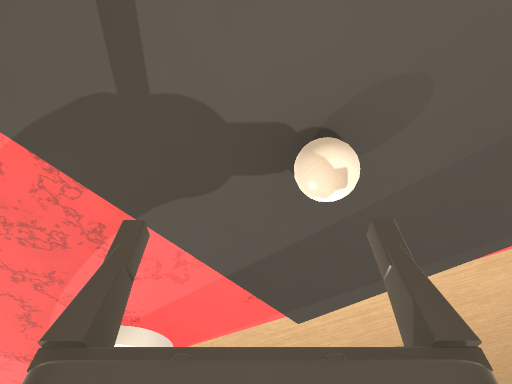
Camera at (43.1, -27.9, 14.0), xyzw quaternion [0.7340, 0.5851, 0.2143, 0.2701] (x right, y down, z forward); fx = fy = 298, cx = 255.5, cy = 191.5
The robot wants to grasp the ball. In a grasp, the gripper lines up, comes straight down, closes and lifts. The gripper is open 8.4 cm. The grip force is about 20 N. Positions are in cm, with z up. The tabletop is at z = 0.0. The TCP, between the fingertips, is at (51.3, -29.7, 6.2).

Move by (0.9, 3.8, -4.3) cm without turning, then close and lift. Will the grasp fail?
No

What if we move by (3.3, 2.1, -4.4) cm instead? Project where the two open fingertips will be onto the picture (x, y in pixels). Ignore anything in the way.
(232, 203) and (384, 202)

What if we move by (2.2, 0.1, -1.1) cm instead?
(178, 242) and (363, 241)

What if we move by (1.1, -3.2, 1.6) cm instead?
(70, 290) and (292, 290)

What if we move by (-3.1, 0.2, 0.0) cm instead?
(110, 160) and (378, 159)

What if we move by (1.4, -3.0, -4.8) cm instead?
(133, 188) and (287, 187)

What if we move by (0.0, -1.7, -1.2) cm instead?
(118, 213) and (318, 212)

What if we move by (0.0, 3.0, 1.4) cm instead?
(219, 244) and (472, 243)
